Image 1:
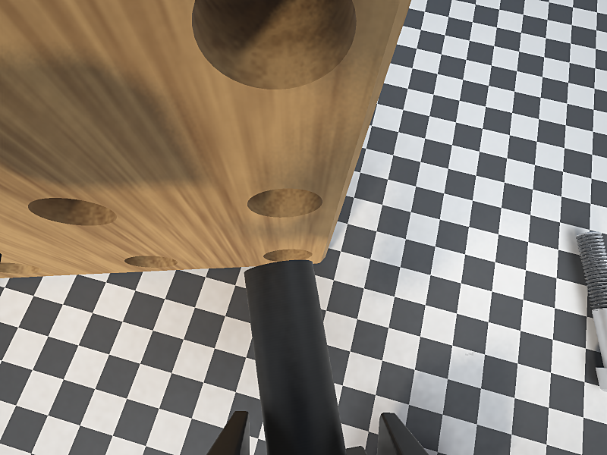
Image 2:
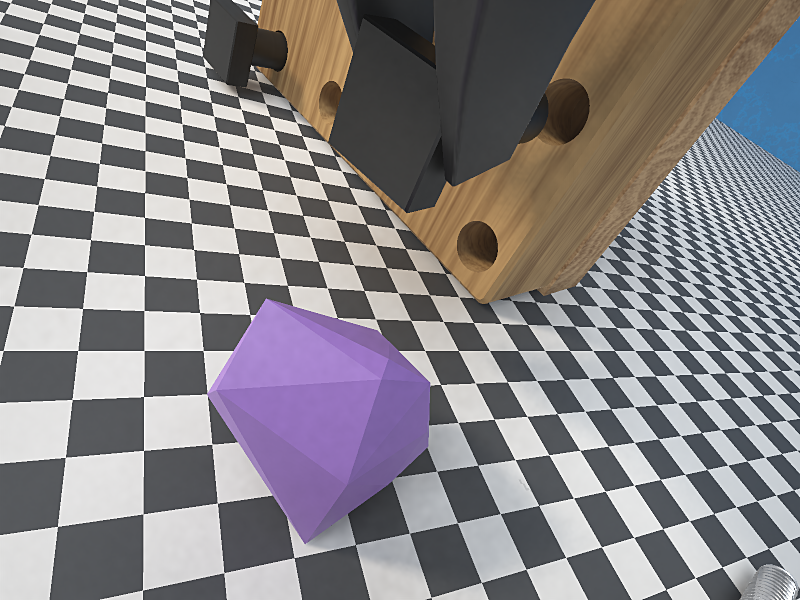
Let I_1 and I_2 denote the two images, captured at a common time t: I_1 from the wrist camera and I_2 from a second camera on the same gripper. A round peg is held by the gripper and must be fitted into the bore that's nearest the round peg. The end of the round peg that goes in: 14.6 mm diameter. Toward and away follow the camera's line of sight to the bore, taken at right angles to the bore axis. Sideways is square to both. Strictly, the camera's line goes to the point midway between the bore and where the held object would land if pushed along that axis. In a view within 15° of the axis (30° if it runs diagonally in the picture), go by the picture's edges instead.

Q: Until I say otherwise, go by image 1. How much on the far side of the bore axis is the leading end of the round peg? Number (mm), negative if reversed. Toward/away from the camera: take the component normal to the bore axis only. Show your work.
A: Image 1: tip at (278, 268), bore at (285, 204)
Image 2: tip at (520, 112), bore at (559, 112)
Let g be the gap along the axis, d the offset away from image 1's camera, and s the offset to the right in image 1
s ≈ -1.9 mm
In image 1 it looks 13.4 mm out along the axis: 0.92 g + 0.38 d = 13.4
In image 2 it looks 1.3 mm across the axis (down is positive): 0.93 d + 0.37 s = 1.3
Solving: g = 13.7 mm, d = 2.2 mm
So: 2.2

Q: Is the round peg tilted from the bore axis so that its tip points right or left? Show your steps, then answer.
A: Tip at (278, 268)
30 mm back along its center line: (302, 422)
If it were straight, that would be at (284, 425)
The difference has a component of 18.1 px right
At about 5.32 px/mm, that's 18.1 / 5.32 = 3.4 mm
Its tail end leans asin(3.4 / 30) = 7° that way, so its tip points left
So: Left

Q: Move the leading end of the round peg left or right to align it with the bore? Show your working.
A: Tip at (278, 268), bore at (285, 204)
Gap along the axis ≈ 13.6 mm
Pushed straight in, it lands at (276, 208)
Its miss has a component of 8.6 px left
Scale that way ≈ 4.57 px/mm
Offset = 8.6 / 4.57 = 1.9 mm
So: Right
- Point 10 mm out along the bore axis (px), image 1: (286, 248)
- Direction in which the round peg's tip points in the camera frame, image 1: [-0.16, -0.95, 0.25]
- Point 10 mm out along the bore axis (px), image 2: (538, 109)
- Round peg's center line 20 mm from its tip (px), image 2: (474, 114)
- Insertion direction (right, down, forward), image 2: [0.73, -0.18, 0.66]
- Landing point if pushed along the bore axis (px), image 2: (549, 116)
